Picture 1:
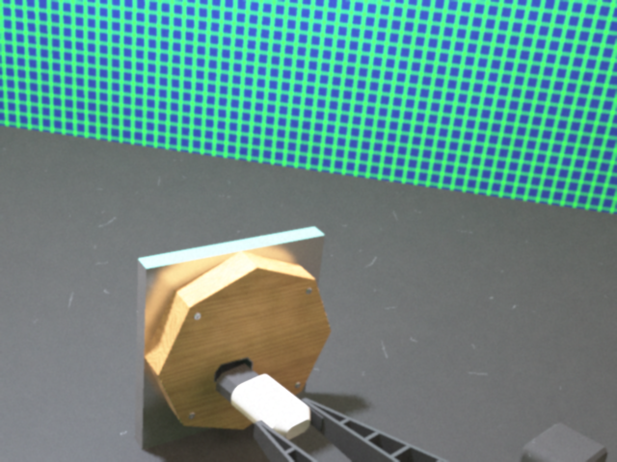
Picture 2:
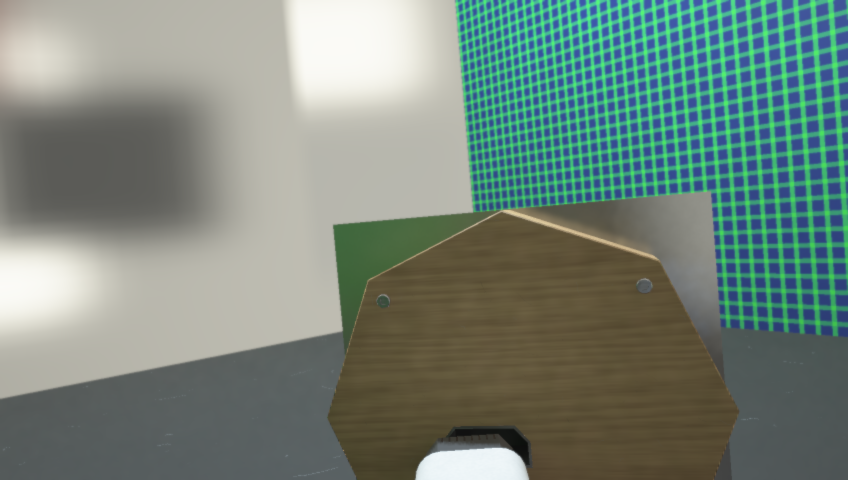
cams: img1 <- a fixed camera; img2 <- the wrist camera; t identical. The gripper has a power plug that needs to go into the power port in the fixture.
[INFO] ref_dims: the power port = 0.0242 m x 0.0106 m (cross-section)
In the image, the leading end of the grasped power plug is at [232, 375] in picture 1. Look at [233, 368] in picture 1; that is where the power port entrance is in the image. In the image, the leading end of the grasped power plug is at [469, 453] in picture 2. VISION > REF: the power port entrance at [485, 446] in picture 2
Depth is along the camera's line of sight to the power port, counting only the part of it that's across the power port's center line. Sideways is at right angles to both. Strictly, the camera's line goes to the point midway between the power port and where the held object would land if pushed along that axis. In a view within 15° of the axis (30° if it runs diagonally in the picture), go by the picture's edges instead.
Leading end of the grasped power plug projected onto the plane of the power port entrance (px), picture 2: [472, 447]
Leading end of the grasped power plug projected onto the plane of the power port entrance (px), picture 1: [228, 370]
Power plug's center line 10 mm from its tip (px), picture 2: [470, 467]

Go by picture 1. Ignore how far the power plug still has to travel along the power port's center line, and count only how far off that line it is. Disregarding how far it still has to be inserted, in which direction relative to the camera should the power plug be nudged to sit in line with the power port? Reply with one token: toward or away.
away
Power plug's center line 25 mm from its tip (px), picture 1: [259, 397]

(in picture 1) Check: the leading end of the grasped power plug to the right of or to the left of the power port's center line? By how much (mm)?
3 mm left

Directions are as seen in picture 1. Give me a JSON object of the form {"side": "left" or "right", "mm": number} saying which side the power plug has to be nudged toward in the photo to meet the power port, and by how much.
{"side": "right", "mm": 3}
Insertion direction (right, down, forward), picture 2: [0.23, -0.05, 0.97]
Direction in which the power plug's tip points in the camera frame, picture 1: [-0.68, -0.40, 0.62]

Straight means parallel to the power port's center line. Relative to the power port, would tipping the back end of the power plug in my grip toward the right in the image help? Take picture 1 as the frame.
No
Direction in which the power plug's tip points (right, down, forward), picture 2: [0.04, -0.06, 1.00]

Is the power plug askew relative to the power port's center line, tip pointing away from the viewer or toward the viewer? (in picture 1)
Toward

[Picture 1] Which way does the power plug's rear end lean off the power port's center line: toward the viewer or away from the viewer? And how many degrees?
7.5° away
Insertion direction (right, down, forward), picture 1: [-0.52, -0.42, 0.74]
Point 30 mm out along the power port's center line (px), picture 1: [258, 397]

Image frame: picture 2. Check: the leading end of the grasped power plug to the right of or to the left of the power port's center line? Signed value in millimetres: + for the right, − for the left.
-3
